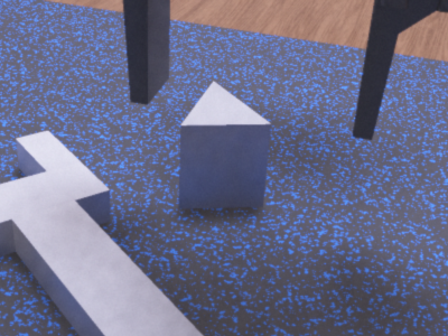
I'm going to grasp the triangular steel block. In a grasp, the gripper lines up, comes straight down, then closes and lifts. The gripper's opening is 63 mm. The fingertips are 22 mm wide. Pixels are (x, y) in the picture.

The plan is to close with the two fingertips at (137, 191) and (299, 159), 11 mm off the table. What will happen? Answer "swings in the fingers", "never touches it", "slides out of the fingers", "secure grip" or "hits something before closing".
secure grip
